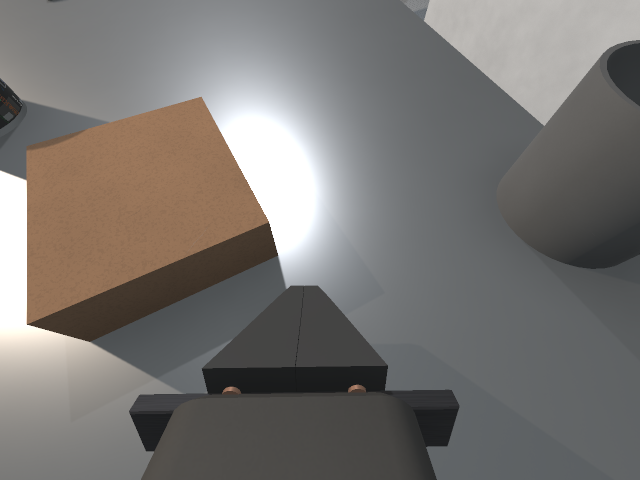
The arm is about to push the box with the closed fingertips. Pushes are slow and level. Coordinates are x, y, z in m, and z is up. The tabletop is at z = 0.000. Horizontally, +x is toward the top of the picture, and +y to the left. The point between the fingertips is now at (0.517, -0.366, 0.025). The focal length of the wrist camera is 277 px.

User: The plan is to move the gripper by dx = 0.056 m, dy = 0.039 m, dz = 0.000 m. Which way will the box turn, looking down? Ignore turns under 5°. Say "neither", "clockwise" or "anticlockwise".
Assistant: anticlockwise

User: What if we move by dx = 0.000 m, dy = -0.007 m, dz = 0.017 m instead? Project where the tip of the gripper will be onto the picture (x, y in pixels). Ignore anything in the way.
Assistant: (317, 286)
